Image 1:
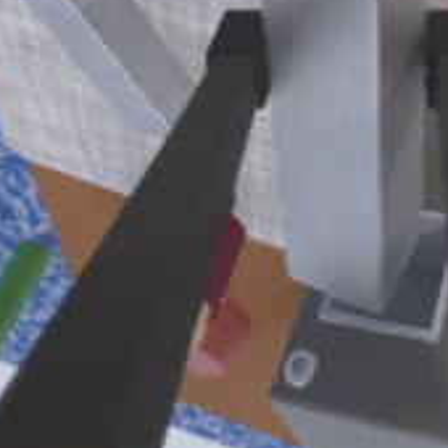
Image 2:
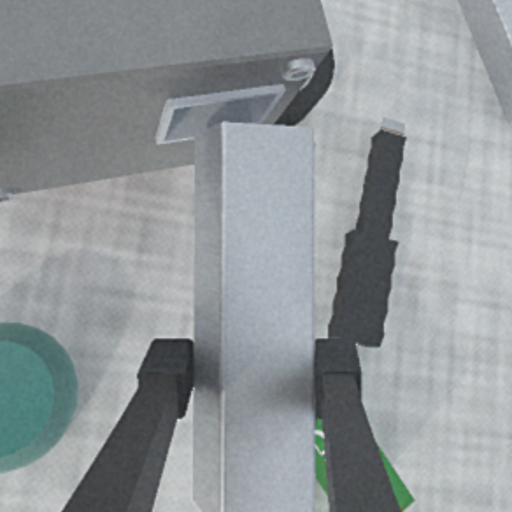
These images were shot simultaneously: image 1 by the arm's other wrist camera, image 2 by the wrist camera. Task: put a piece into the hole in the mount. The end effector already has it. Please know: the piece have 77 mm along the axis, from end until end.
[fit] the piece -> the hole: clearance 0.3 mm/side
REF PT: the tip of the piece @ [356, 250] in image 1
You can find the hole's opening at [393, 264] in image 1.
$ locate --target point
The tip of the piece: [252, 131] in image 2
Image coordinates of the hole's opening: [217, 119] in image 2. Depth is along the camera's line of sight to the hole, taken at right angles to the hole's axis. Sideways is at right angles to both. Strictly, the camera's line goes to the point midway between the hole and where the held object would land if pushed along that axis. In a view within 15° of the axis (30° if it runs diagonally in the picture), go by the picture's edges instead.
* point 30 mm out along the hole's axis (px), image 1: [351, 178]
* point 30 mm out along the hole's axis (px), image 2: [251, 260]
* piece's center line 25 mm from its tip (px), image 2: [252, 251]
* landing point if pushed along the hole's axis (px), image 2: [248, 114]
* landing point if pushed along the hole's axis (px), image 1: [361, 260]

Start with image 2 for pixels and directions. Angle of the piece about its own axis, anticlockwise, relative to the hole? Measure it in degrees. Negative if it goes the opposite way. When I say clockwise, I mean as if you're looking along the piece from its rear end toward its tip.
-6

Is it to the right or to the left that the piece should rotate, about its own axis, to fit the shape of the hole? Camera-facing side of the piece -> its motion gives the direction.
left

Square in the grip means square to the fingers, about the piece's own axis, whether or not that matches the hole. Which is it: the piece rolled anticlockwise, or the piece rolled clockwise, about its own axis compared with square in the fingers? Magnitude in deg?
clockwise, 23 deg

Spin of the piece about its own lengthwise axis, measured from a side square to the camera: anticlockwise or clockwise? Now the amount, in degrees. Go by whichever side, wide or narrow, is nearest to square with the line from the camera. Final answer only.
clockwise, 20 deg

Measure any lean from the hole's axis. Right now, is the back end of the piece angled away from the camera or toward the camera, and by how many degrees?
Away from the camera, 8 degrees

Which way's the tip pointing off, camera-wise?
Toward the camera.

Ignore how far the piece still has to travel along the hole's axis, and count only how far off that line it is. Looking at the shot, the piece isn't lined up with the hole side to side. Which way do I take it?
Left

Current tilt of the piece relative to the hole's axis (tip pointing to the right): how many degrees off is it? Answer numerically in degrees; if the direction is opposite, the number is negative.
14

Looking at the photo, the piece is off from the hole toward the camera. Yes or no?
No

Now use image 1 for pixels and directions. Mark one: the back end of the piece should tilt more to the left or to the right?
left

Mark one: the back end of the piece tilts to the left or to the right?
right

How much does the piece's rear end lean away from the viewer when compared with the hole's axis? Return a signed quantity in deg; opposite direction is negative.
0

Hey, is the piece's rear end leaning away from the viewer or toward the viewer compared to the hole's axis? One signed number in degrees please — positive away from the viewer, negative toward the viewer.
0
